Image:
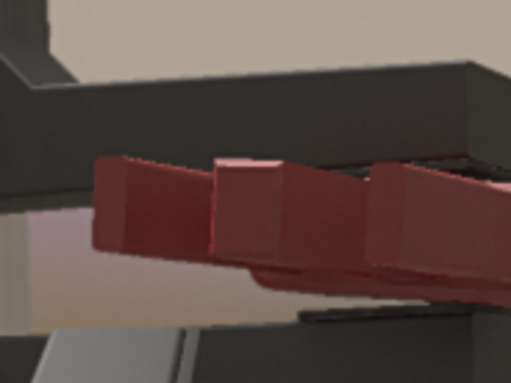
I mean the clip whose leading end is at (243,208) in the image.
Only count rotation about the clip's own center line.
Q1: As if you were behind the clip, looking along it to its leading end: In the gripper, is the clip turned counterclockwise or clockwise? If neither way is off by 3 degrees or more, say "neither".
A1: counterclockwise
